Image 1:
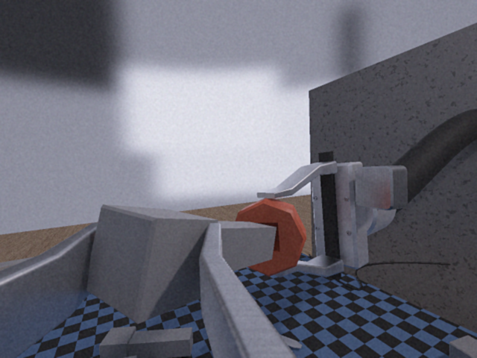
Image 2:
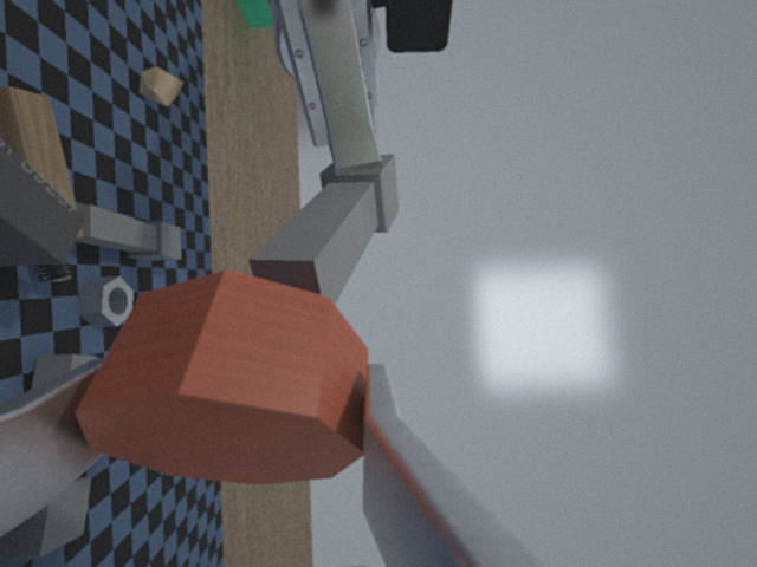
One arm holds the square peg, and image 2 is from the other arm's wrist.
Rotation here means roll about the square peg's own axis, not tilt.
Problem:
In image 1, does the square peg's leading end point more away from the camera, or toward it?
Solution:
Away

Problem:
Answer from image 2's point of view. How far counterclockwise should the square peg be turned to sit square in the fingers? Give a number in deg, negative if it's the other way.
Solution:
-10.3
